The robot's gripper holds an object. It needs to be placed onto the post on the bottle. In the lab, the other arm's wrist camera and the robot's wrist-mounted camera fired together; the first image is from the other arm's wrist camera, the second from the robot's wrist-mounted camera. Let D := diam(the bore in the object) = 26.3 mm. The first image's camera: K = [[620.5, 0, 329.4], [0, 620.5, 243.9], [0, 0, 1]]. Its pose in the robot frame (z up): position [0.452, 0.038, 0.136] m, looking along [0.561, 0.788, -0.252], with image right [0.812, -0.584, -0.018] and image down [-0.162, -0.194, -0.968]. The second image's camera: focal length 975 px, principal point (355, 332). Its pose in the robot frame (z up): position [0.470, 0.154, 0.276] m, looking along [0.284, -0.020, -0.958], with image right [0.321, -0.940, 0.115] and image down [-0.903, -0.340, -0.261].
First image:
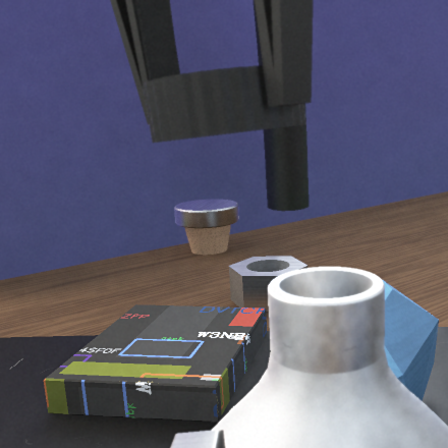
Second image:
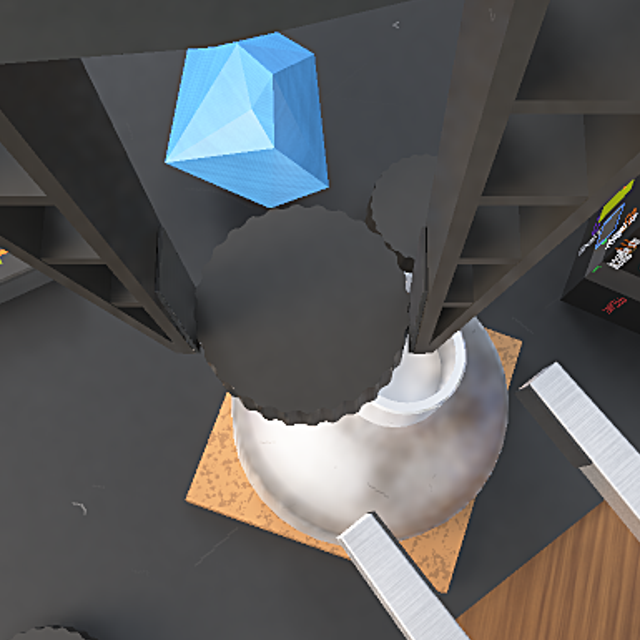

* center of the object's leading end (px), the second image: (306, 326)
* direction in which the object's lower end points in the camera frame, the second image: [0.00, 0.25, 0.97]
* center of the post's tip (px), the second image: (405, 351)
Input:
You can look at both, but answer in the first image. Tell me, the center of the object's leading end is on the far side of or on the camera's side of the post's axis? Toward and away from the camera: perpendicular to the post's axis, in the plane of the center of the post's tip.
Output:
far side
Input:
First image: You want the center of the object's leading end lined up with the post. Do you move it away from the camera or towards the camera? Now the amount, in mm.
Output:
towards, 10.6 mm
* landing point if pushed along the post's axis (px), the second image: (295, 369)
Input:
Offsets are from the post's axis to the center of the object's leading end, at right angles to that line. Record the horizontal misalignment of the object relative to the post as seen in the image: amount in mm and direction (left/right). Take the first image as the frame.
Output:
18.8 mm left
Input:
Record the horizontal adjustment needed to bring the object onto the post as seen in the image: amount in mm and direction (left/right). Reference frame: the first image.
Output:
18.8 mm right
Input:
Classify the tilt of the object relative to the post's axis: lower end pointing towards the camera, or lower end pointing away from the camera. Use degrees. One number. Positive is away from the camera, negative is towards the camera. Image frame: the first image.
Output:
-4
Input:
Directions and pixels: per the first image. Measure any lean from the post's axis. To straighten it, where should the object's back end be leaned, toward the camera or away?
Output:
It should be leaned toward the camera.
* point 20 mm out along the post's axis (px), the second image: (423, 324)
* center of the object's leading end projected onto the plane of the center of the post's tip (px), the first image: (238, 272)
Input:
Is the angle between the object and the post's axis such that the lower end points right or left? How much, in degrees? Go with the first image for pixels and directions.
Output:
right, 5°
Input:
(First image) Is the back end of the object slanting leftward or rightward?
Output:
It slants leftward.
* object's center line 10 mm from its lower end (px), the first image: (223, 85)
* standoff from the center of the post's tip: 30.7 mm
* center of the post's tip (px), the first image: (326, 283)
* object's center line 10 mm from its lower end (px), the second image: (302, 309)
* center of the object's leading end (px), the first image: (230, 133)
